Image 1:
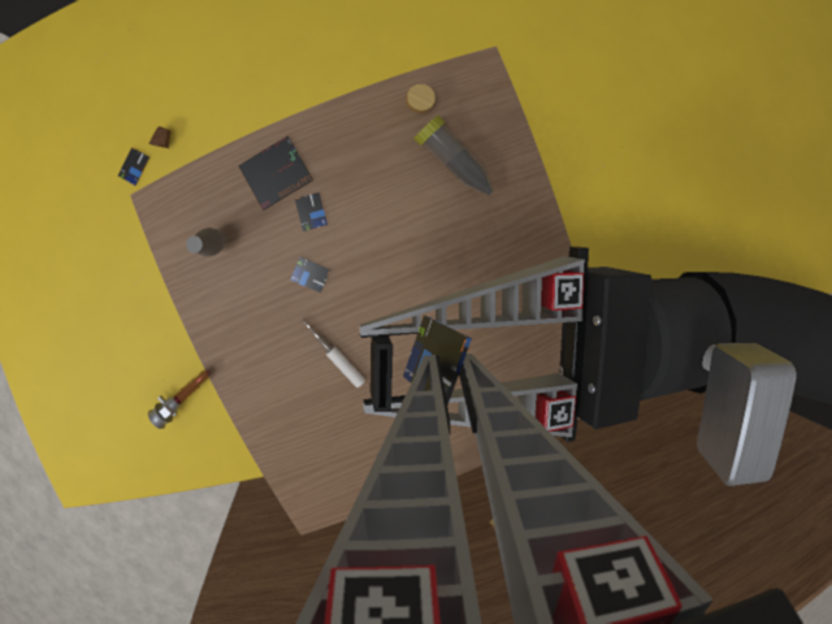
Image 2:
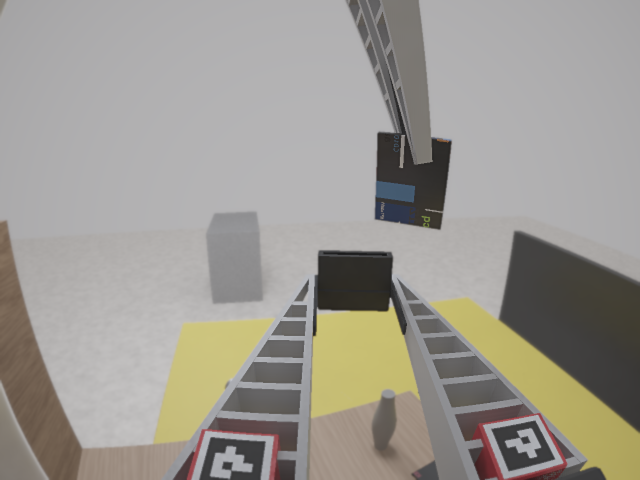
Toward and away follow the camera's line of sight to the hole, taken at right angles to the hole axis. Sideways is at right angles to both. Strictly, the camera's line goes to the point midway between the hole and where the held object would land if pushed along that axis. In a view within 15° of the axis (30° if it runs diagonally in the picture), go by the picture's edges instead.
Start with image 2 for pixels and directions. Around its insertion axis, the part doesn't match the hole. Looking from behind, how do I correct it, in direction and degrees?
Counter-clockwise by 18°
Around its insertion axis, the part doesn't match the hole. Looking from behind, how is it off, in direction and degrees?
Clockwise by 18°
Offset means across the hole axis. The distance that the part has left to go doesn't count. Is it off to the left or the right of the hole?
right
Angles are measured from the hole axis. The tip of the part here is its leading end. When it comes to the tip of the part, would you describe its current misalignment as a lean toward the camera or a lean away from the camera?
Away
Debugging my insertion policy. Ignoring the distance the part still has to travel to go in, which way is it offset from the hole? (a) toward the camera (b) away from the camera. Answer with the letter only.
a
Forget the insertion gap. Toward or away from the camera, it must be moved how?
Away from the camera
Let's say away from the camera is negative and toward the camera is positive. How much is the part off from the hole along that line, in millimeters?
+7.9 mm
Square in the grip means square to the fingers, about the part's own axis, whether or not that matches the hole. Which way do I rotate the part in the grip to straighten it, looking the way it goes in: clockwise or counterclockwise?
counterclockwise
